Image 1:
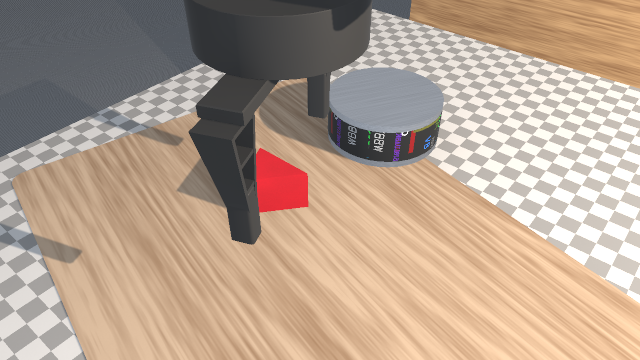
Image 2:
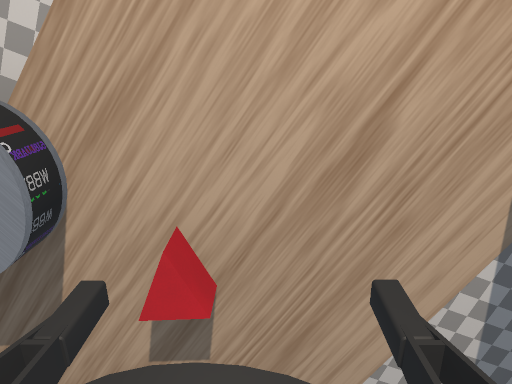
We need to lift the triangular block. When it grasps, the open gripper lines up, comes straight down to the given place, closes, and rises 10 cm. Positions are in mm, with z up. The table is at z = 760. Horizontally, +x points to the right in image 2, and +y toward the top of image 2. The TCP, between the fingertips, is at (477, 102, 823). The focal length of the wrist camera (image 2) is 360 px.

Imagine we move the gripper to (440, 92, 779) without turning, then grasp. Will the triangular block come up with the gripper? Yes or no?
Yes

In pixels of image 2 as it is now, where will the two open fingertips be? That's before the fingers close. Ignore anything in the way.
(72, 256) and (267, 255)

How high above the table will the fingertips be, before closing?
19 mm

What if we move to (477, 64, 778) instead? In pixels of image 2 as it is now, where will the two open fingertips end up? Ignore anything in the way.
(153, 303) and (338, 302)

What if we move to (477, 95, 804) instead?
(128, 279) and (355, 278)

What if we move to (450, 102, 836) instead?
(11, 315) and (298, 315)

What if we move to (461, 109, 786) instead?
(104, 230) and (314, 228)
